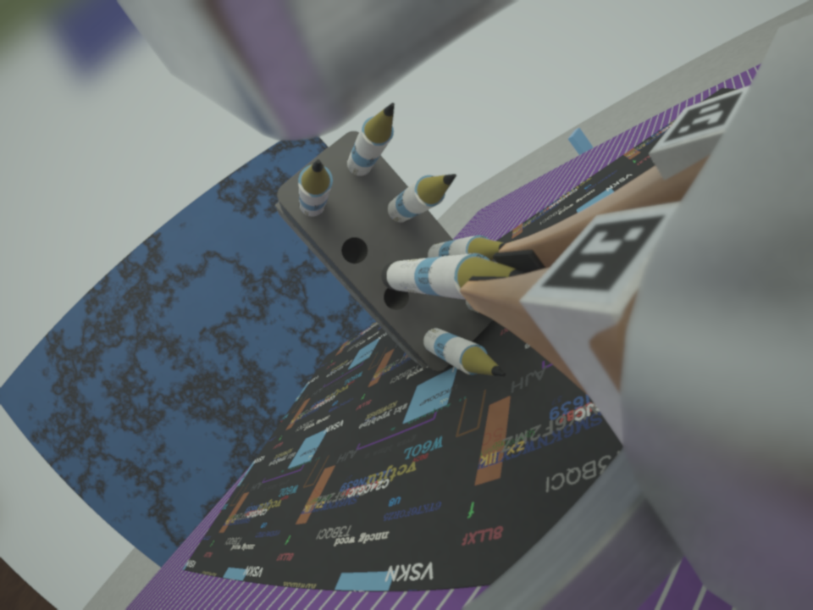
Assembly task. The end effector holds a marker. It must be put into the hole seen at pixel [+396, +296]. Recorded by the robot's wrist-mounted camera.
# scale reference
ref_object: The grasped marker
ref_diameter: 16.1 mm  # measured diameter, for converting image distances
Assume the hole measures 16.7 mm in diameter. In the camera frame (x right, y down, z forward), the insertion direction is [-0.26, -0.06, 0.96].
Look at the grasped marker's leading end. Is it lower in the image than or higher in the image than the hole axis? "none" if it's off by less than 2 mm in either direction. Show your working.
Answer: Leading end at [394, 275], hole at [396, 296]
Gap along the axis ≈ 21.9 mm
Pushed straight in, it lands at [386, 275]
Its miss has a component of 21.6 px toward the top of the picture
Scale that way ≈ 1.58 px/mm
Offset = 21.6 / 1.58 = 13.7 mm
Answer: Higher
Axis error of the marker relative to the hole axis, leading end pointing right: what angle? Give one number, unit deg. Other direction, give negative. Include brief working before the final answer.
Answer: Leading end at [394, 275]
50 mm back along its center line: [423, 276]
If it were straight, that would be at [418, 276]
The difference has a component of 5.6 px right
At about 2.09 px/mm, that's 5.6 / 2.09 = 2.7 mm
Its rear end leans asin(2.7 / 50) = 3° that way, so its leading end points left
Answer: -3
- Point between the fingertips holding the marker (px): [490, 276]
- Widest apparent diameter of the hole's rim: 26 px
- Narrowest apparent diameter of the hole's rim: 25 px
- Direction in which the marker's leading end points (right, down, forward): [-0.31, -0.05, 0.95]
